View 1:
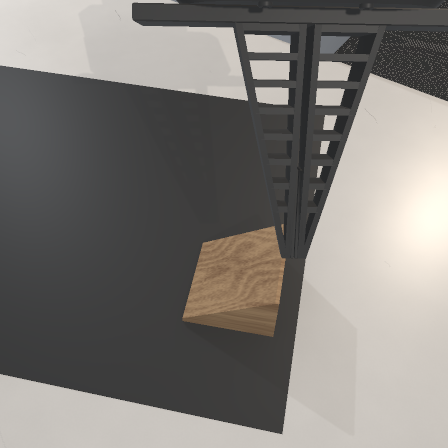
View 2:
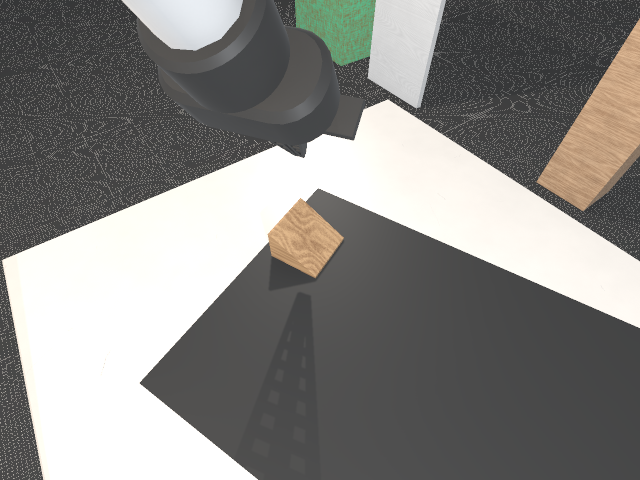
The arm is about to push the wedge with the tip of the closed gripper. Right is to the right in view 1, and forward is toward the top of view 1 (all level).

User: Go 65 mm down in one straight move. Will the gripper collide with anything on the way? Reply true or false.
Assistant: true
